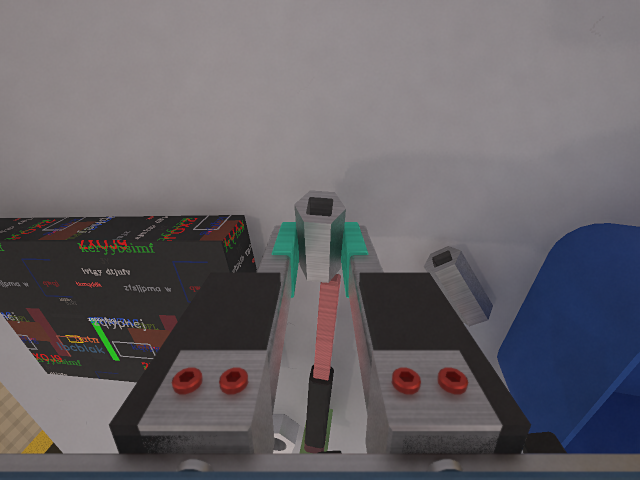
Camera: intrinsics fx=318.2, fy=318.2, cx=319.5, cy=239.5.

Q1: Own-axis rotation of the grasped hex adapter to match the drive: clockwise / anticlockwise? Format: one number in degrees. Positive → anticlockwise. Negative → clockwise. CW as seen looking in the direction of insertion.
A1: -4
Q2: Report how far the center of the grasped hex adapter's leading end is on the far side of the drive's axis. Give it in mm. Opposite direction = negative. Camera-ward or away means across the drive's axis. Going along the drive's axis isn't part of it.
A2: 0
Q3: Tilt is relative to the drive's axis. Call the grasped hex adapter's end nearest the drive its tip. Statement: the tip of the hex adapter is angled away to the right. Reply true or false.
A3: true
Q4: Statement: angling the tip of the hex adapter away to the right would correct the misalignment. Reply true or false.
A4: false
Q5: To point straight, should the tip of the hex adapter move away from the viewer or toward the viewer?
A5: toward
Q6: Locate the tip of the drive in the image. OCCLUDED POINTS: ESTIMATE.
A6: [331, 276]
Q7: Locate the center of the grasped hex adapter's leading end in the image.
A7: [319, 266]
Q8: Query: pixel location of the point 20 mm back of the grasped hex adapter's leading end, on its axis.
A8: [319, 241]
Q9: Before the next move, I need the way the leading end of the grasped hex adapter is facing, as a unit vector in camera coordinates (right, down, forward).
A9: [0.00, 0.64, 0.77]
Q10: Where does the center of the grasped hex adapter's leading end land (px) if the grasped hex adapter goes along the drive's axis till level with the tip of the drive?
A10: [319, 275]
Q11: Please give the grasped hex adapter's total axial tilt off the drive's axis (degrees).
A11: 20 deg
